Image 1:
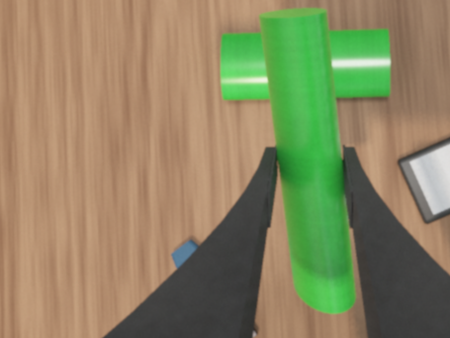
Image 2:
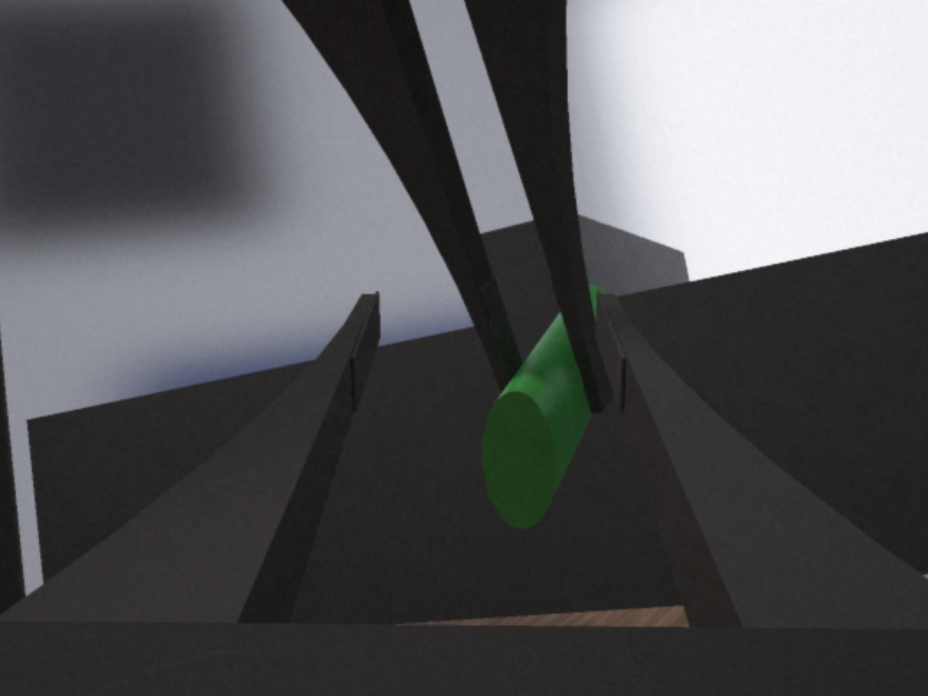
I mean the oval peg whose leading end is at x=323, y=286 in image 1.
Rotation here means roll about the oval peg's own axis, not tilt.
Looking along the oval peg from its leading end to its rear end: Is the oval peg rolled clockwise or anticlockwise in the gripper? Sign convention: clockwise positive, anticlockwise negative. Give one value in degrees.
16

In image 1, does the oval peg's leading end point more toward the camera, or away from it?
Away

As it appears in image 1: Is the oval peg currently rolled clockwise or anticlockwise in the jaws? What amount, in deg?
16° anticlockwise

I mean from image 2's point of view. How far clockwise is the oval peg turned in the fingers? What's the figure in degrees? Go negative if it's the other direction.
16

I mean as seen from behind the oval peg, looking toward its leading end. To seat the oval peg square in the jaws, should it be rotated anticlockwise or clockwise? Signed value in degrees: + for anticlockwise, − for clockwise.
-16
